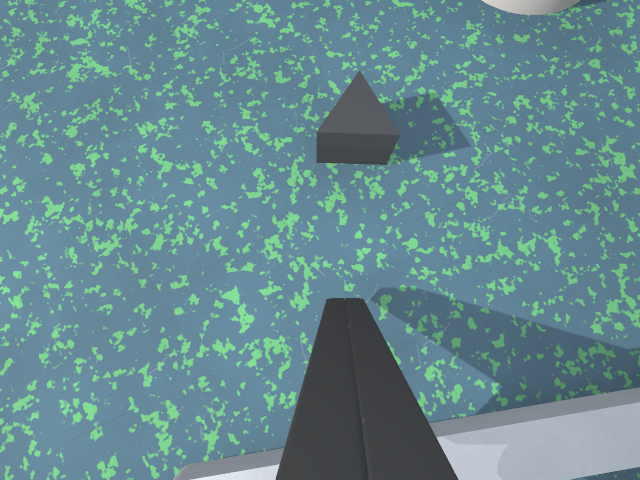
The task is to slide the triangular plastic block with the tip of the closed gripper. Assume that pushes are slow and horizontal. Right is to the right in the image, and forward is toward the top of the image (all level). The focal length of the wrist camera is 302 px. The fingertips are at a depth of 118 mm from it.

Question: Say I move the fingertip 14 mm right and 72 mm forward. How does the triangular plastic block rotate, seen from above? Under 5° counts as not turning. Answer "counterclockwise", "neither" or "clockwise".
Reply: counterclockwise

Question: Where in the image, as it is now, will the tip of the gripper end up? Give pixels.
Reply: (373, 133)

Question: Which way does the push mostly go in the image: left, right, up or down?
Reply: up

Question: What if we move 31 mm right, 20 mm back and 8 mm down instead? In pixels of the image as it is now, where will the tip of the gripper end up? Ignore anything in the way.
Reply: (419, 352)
